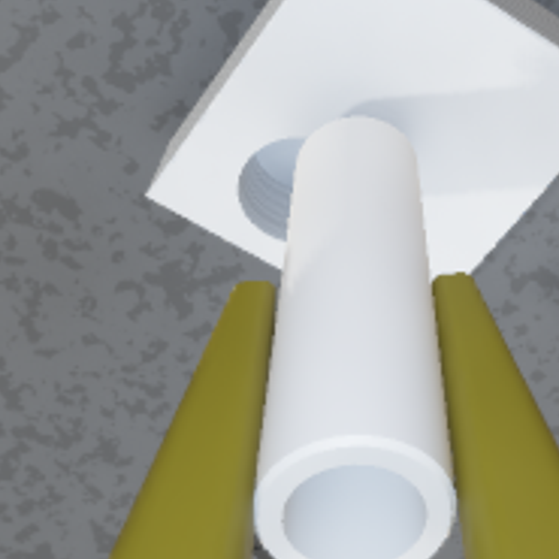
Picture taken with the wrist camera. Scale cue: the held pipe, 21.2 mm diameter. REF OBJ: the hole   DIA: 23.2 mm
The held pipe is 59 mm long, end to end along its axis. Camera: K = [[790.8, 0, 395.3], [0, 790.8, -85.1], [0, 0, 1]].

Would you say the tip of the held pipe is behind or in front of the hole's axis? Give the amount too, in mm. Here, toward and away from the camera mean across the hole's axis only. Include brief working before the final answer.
Tip at (357, 169), hole at (300, 191)
Gap along the axis ≈ 5.2 mm
Pushed straight in, it lands at (358, 152)
Its miss has a component of 45.5 px toward the viewer
Scale that way ≈ 4.68 px/mm
Offset = 45.5 / 4.68 = 9.7 mm
Answer: 9.7 mm in front

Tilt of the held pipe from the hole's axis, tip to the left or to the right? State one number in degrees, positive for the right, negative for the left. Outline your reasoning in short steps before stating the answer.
Tip at (357, 169)
50 mm back along its center line: (355, 438)
If it were straight, that would be at (340, 440)
The difference has a component of 14.9 px to the right
At about 8.78 px/mm, that's 14.9 / 8.78 = 1.7 mm
Its rear end leans asin(1.7 / 50) = 2° that way, so its tip points to the left
Answer: -2

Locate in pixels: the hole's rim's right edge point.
(363, 198)

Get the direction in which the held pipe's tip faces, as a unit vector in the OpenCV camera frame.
[-0.04, -0.30, 0.95]
